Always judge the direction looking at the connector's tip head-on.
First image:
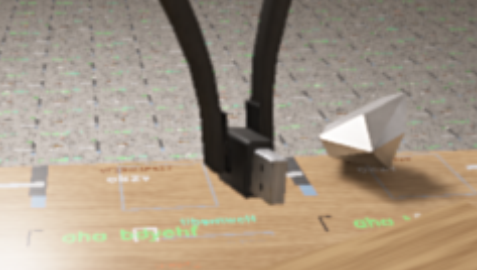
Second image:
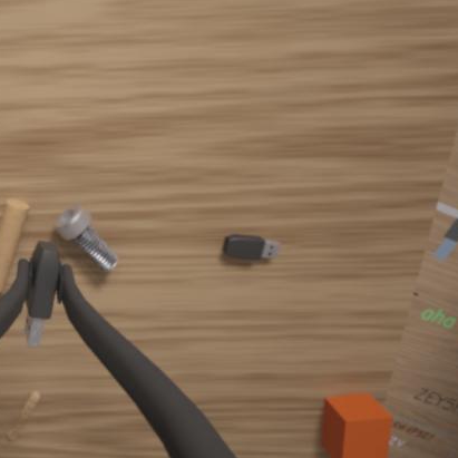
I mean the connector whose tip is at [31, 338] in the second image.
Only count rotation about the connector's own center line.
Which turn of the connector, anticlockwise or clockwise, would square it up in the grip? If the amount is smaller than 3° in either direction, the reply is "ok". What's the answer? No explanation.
Anticlockwise

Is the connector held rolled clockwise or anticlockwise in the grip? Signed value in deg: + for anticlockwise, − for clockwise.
-8
